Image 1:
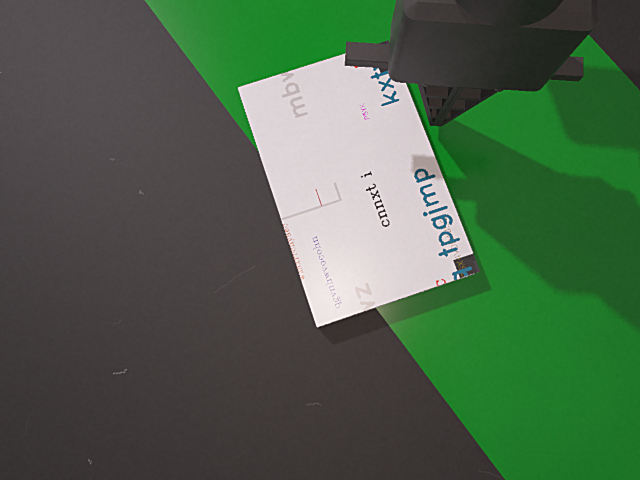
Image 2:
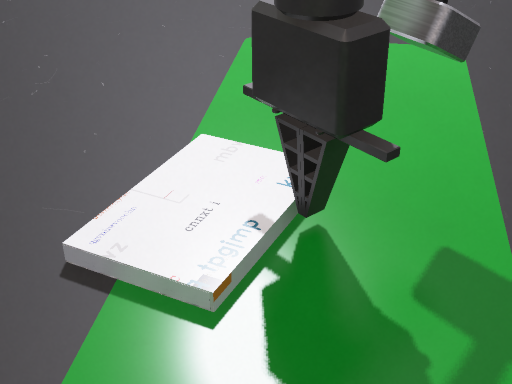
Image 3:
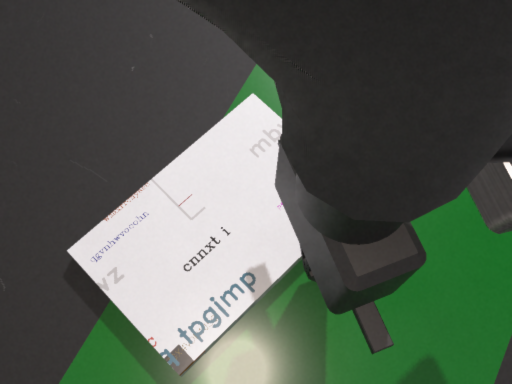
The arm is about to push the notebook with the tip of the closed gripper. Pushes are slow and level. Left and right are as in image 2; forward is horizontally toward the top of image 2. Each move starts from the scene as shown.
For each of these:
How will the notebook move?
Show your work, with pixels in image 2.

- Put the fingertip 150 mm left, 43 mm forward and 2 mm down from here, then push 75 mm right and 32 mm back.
Center of mass: (207, 208)
Path: (72, 179) to (183, 205)
Looking along the push, its line passes 3 mm right of the center of mass.
That leaves almost no lever to turn it.
Answer: It slides along with almost no turn.

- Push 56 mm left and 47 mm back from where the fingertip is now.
Center of mass: (207, 208)
Path: (311, 211) to (210, 260)
Looking along the push, its line passes 45 mm left of the center of mass.
Pushing on the left turns it clockwise.
Answer: It slides, and turns clockwise by about 15° (seen from above).

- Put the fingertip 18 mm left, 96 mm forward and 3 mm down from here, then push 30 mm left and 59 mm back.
Center of mass: (207, 208)
Path: (276, 141) to (231, 184)
Looking along the push, its line passes 1 mm right of the center of mass.
That leaves almost no lever to turn it.
Answer: It slides along with almost no turn.

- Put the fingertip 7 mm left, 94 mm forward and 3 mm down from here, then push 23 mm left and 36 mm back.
Center of mass: (207, 208)
Path: (292, 142) to (259, 167)
The line of the push goes through the center of mass.
That leaves almost no lever to turn it.
Answer: It slides along with almost no turn.

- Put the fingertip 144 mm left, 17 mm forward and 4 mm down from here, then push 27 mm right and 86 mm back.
Center of mass: (207, 208)
Path: (73, 204) to (90, 294)
Looking along the push, its line passes 75 mm right of the center of mass.
Pushing on the right turns it counterclockwise.
Answer: It slides, and turns counterclockwise by about 20° (seen from above).
